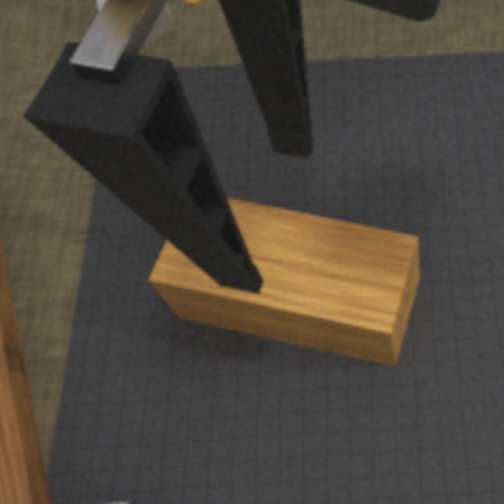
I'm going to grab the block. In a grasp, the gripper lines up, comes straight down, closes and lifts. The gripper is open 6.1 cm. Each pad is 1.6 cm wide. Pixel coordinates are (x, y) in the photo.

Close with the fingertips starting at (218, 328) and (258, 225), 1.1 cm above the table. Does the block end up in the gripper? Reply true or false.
true
